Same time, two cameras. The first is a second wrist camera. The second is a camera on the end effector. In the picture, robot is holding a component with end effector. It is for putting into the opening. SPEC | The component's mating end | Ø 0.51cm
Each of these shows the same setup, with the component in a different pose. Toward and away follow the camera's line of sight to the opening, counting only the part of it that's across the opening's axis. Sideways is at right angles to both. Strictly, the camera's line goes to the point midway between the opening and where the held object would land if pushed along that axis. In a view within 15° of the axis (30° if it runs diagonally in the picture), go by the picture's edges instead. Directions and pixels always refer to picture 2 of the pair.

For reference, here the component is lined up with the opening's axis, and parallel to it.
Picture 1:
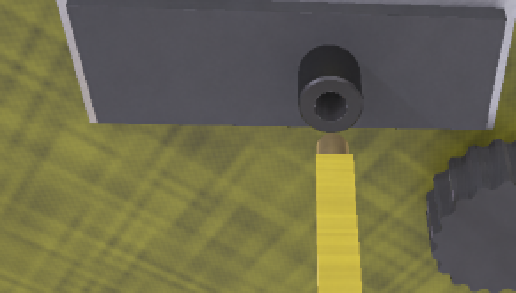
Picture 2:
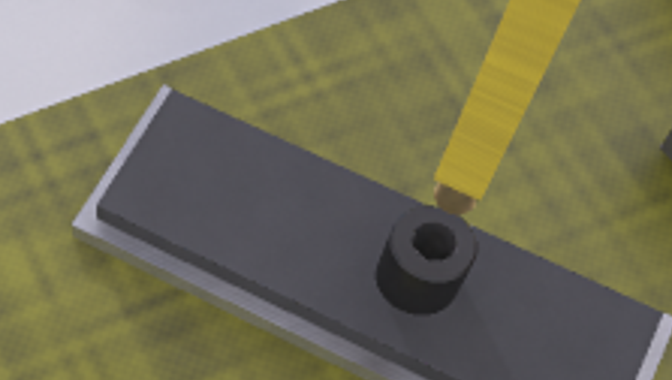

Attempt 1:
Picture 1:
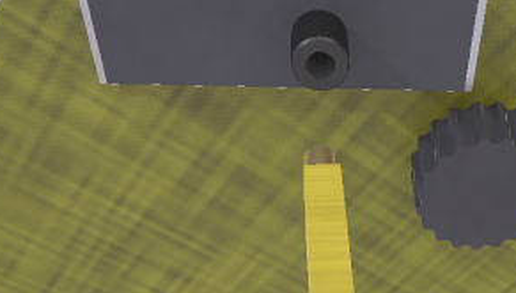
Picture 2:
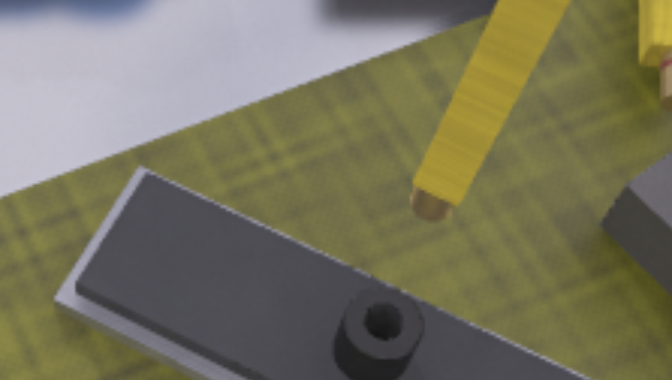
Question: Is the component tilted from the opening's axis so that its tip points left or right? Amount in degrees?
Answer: left, 2°
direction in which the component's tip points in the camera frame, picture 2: [-0.05, 0.45, 0.89]

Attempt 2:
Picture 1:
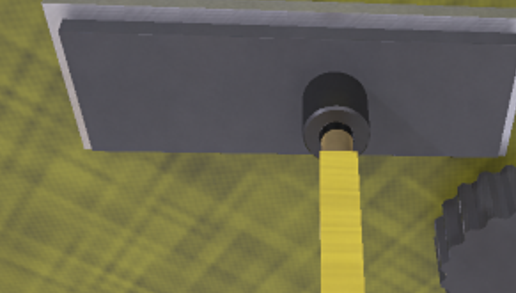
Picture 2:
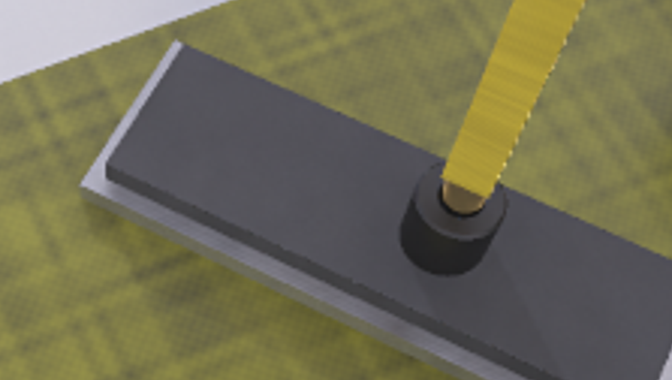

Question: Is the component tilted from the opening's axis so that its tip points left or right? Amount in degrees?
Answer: 0°
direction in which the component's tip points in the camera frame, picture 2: [0.02, 0.43, 0.90]

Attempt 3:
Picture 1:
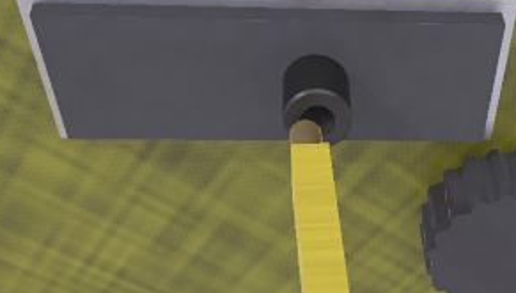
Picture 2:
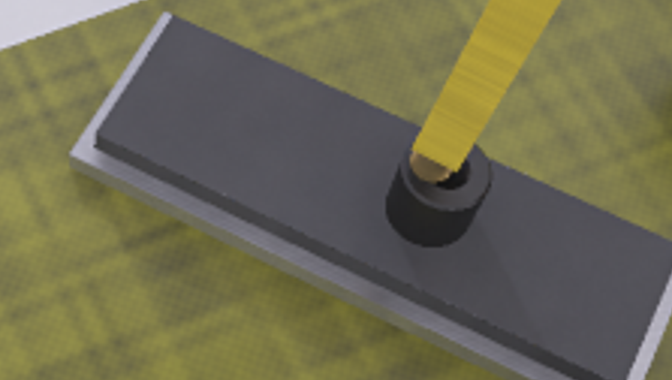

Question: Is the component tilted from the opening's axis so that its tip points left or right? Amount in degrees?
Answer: left, 3°
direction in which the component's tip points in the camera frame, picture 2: [-0.04, 0.37, 0.93]
